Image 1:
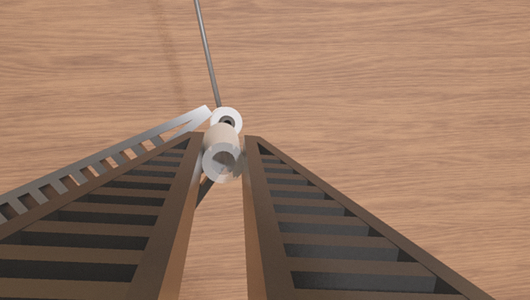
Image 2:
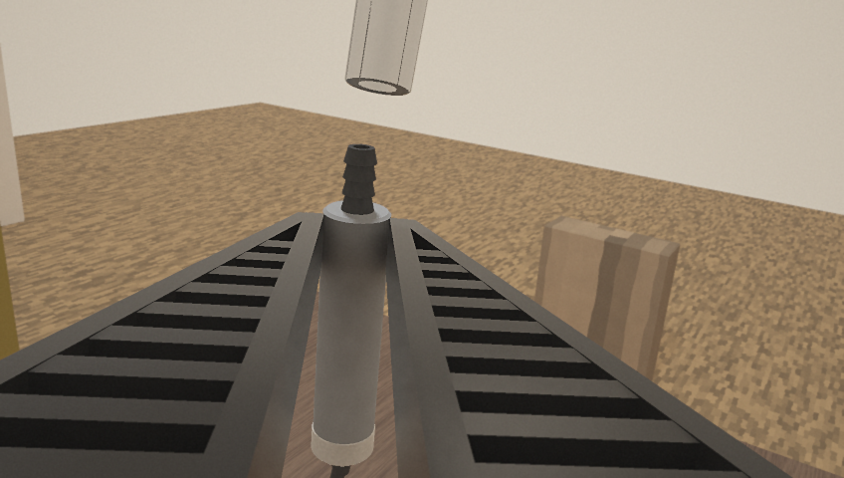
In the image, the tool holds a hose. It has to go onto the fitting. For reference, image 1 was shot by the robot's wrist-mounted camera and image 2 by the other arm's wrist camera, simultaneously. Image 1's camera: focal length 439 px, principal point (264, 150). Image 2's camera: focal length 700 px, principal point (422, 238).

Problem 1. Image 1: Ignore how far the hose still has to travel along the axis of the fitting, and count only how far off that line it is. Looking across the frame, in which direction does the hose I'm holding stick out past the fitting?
To the left.
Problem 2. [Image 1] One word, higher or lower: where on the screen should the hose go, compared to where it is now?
higher
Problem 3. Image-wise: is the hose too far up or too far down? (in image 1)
Too far down
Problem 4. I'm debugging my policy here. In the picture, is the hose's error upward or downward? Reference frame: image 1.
Downward
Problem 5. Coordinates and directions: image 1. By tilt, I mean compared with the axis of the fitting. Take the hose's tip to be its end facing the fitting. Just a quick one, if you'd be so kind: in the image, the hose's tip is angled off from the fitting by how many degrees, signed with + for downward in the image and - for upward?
-7°
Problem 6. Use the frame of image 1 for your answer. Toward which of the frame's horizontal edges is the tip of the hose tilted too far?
Toward the top edge
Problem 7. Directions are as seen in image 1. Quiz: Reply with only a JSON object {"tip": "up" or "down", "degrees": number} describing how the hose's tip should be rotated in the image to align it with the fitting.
{"tip": "down", "degrees": 7}
